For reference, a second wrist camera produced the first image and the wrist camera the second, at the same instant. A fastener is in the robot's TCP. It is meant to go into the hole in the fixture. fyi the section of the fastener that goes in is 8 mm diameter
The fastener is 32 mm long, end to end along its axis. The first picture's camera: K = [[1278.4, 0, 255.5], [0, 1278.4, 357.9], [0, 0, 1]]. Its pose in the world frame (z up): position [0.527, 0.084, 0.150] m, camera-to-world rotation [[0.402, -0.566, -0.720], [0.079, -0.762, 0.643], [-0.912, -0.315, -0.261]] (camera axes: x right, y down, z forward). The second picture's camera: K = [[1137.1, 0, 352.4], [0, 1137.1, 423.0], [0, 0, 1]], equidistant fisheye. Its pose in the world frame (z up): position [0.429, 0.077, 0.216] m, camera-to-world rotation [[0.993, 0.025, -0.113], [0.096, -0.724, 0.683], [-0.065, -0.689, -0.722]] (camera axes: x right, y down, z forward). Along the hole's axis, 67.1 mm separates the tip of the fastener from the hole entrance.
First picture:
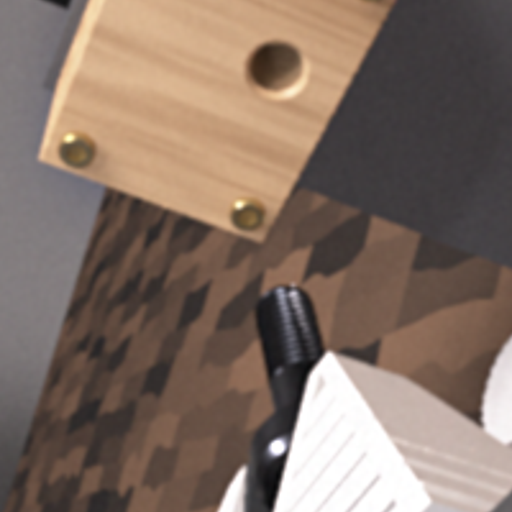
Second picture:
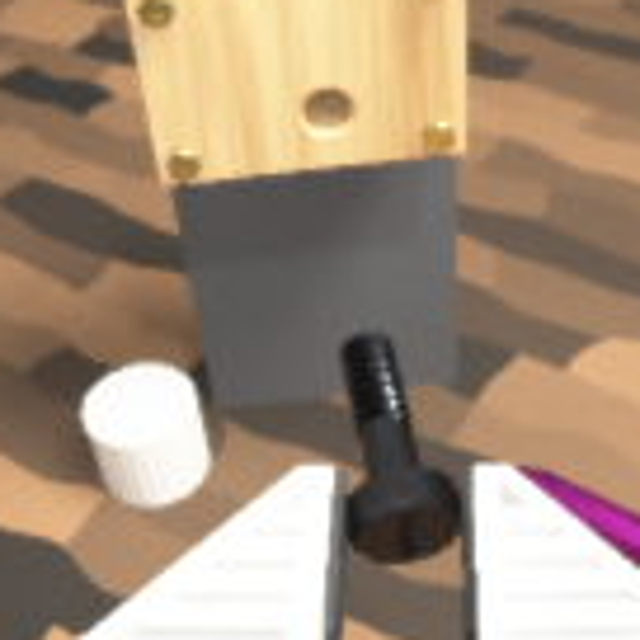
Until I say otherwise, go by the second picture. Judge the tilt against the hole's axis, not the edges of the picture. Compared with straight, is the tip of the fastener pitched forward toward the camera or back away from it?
The tip is pitched forward toward the camera.
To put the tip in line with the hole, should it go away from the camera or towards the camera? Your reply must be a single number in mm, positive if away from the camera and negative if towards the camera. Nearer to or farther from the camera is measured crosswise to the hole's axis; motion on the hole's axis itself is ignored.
0
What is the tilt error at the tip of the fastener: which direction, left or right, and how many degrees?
Left, 3.2°
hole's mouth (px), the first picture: [276, 70]
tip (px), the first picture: [283, 307]
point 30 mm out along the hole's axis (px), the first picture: [278, 161]
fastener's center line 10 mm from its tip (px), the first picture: [294, 355]
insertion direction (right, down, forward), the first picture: [0.00, -0.64, 0.77]
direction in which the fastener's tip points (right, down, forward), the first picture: [-0.12, -0.63, 0.77]
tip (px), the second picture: [365, 348]
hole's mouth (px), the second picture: [327, 112]
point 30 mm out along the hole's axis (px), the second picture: [341, 201]
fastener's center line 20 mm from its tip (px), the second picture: [391, 459]
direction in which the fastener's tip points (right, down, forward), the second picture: [-0.16, -0.77, 0.61]
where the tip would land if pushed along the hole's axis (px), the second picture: [329, 112]
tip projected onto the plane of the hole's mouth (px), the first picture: [277, 68]
